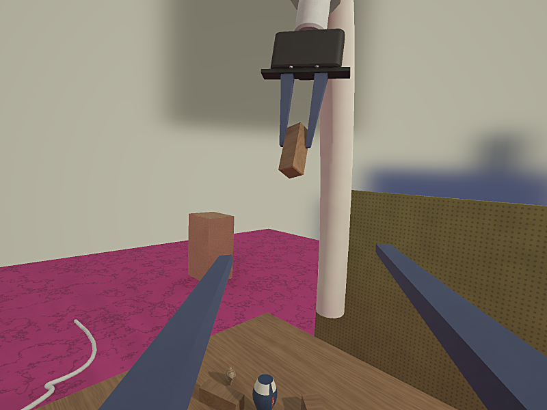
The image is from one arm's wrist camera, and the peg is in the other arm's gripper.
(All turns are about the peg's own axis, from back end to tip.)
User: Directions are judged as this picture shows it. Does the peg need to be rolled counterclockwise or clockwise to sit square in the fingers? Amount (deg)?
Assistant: Clockwise, 29°

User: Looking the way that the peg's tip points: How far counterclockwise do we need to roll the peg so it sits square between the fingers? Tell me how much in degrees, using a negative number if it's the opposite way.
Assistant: 29

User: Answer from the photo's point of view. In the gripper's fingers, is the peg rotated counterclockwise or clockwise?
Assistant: Counterclockwise
